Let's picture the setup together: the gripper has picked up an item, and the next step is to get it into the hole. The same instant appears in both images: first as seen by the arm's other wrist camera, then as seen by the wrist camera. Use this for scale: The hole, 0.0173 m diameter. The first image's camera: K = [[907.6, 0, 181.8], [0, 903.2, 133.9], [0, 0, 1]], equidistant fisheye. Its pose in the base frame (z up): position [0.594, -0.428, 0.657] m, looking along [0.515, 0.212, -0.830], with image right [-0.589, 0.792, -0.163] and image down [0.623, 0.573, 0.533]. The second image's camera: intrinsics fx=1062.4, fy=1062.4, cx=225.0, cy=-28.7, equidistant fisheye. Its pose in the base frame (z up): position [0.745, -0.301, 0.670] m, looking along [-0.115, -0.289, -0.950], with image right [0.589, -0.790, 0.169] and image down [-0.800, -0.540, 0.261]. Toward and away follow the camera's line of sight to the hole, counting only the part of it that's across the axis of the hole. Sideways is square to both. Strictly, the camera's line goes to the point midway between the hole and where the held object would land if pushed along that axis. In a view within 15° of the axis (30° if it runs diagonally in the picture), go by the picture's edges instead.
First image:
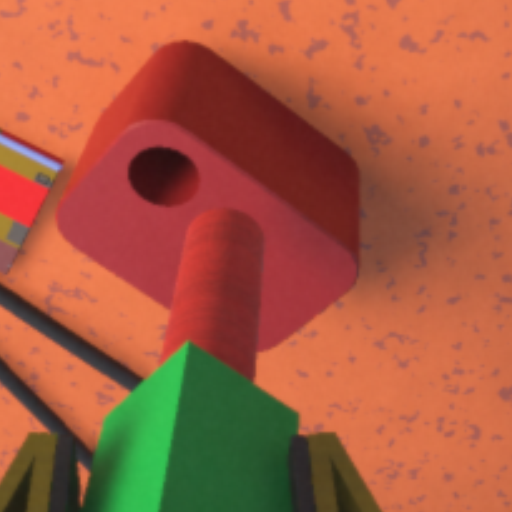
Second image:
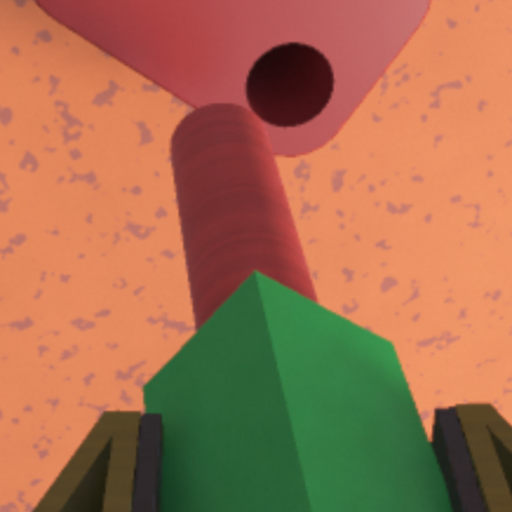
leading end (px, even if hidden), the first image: [225, 236]
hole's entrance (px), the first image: [163, 177]
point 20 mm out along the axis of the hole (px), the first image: [147, 229]
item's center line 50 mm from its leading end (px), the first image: [203, 393]
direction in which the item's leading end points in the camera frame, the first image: [0.11, -0.43, 0.90]
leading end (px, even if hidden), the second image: [218, 140]
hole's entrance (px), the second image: [290, 85]
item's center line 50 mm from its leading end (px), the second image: [261, 336]
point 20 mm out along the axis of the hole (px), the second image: [316, 127]
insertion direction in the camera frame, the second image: [-0.17, -0.26, 0.95]
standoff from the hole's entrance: 20.6 mm
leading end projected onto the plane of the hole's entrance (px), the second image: [200, 95]
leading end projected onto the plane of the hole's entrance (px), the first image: [237, 181]

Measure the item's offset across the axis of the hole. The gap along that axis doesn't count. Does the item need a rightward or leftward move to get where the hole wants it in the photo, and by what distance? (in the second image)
Rightward, 15.9 mm

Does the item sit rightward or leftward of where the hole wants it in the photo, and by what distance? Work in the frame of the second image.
Leftward, 15.9 mm

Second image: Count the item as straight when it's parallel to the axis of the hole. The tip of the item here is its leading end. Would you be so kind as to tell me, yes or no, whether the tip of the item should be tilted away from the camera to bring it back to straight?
Yes
